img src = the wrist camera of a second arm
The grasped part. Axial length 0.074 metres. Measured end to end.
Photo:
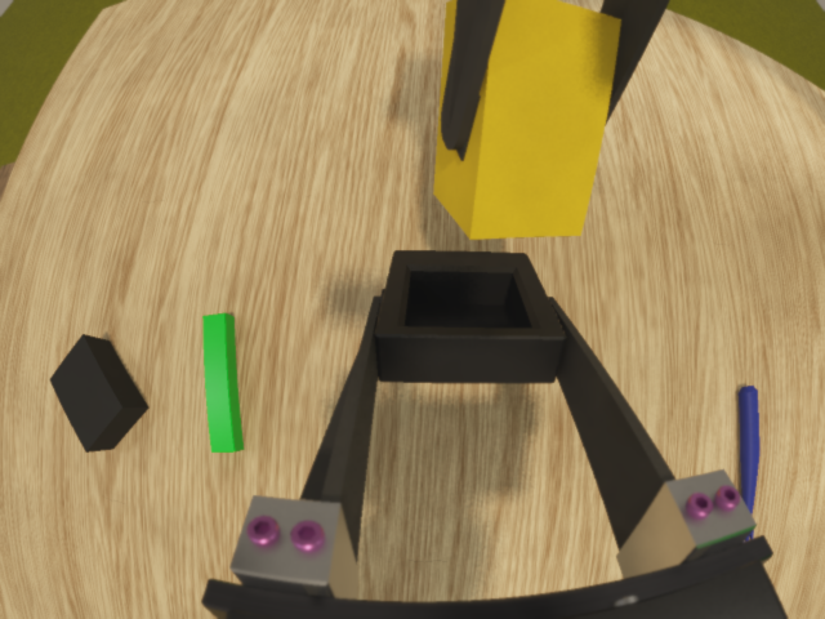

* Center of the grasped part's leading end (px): (503, 212)
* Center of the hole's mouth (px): (465, 292)
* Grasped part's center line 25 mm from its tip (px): (512, 146)
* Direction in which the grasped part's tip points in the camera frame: [-0.05, 0.81, 0.59]
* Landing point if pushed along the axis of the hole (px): (497, 281)

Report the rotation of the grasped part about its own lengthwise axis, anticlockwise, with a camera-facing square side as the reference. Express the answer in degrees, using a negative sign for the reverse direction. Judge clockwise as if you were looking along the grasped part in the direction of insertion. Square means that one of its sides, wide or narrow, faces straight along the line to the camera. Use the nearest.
28

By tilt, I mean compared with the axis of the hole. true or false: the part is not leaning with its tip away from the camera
false

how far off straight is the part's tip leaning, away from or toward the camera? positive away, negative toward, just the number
+4°

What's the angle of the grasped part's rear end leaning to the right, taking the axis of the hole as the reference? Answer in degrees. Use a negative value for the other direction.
4

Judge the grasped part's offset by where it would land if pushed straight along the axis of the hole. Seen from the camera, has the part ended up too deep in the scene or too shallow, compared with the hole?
Too deep

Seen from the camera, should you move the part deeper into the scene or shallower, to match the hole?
Shallower

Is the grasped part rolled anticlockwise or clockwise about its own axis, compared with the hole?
Anticlockwise

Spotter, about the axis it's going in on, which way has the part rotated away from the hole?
Counterclockwise
